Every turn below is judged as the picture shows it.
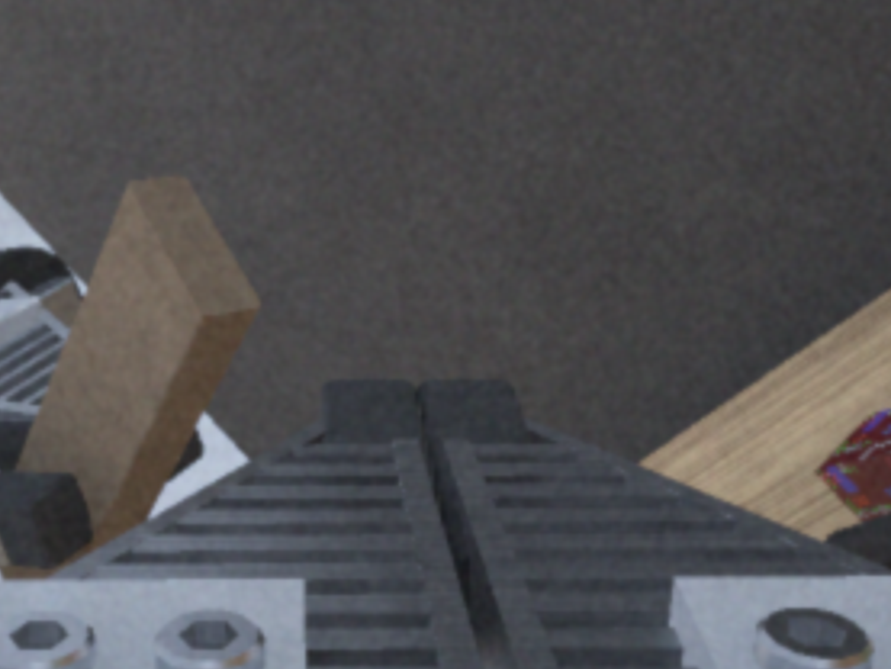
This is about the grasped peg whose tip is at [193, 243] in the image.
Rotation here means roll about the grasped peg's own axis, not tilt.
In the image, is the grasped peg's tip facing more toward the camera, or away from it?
toward

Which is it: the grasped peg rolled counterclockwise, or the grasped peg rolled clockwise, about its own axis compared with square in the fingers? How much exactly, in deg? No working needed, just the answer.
21° clockwise

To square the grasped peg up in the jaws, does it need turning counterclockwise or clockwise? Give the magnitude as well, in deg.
21° counterclockwise
